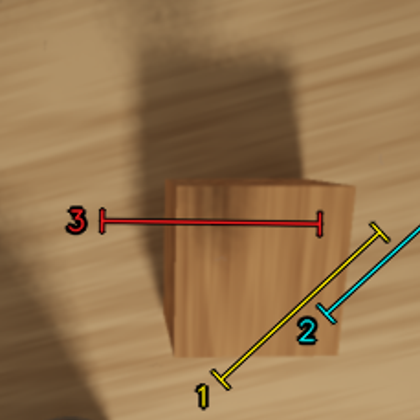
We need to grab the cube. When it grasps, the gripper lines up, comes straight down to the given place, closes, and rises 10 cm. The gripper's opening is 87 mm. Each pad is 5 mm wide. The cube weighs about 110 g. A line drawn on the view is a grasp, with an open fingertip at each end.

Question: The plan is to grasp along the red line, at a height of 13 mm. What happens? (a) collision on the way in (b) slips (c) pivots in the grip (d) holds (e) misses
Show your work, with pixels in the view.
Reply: Open fingertips: [102, 220] and [319, 223]
Way in: clear.
The fingers overlap it by 45 mm from their tips.
Width at the pads: 57 mm
Once gripped, the pads press on it about 5° from head-on.
Weight: about 110 g
Center of mass: [244, 260], 12 mm horizontally from the middle of where it's gripped
The pads can hold that.
Answer: d
